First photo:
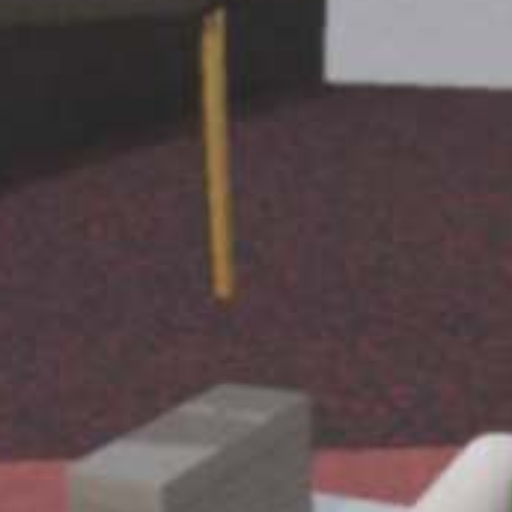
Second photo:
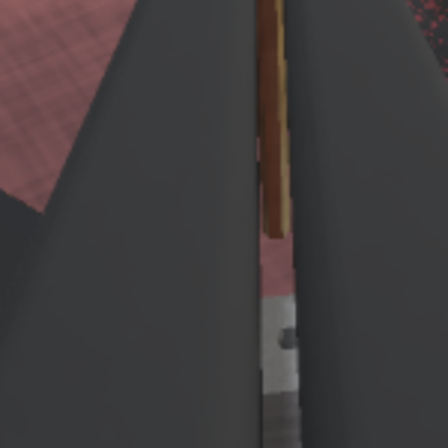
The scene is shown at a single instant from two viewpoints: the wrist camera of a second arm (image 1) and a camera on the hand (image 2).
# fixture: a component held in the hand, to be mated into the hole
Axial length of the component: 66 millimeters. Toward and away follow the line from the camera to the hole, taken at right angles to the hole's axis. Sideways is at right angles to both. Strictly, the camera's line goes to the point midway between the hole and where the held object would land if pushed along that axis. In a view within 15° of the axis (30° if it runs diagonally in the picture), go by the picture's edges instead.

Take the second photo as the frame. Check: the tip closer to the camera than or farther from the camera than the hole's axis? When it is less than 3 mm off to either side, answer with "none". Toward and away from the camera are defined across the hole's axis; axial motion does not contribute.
none
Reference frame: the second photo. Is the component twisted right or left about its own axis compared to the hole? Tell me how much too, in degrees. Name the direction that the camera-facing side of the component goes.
Unclear from this view: probably between 16° left and 17° right. I'd look again from closer, or from another side.
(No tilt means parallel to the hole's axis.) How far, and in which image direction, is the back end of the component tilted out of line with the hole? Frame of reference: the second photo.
5° to the right
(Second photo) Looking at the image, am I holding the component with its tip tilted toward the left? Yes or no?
Yes
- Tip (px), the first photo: (223, 294)
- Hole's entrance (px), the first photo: (229, 411)
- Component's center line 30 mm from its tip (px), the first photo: (211, 84)
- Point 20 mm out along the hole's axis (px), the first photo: (225, 275)
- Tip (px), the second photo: (275, 231)
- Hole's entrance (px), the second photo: (290, 338)
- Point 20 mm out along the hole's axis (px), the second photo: (273, 210)
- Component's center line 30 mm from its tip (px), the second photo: (270, 24)
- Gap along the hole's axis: 17.2 mm
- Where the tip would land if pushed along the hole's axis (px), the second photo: (290, 341)
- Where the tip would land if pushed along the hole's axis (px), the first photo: (226, 410)
